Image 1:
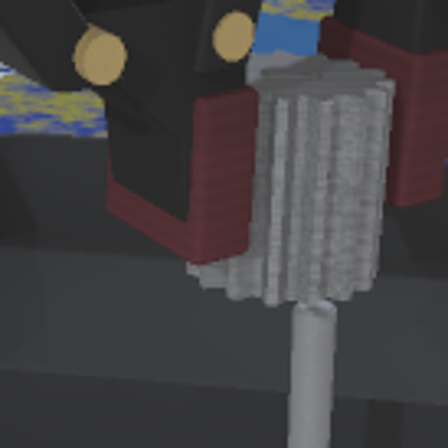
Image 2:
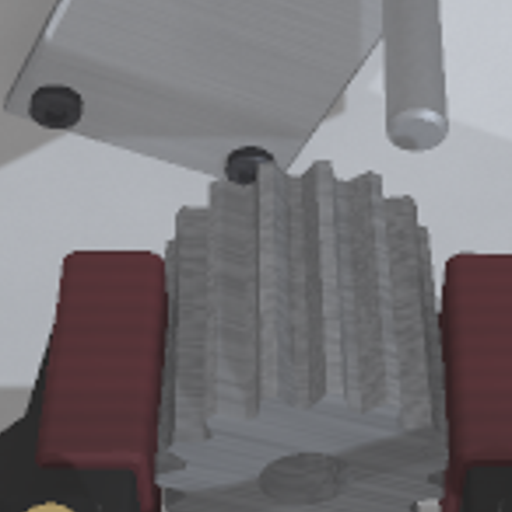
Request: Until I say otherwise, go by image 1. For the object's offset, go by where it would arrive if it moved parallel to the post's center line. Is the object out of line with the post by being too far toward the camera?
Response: Yes
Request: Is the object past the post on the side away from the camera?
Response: No
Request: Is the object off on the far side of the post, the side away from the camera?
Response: No
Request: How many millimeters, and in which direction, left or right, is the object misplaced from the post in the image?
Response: 4 mm, left
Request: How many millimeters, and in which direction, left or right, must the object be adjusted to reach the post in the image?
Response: 4 mm, right
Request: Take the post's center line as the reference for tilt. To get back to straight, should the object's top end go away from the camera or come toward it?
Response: Toward
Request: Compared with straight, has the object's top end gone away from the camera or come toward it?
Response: Away
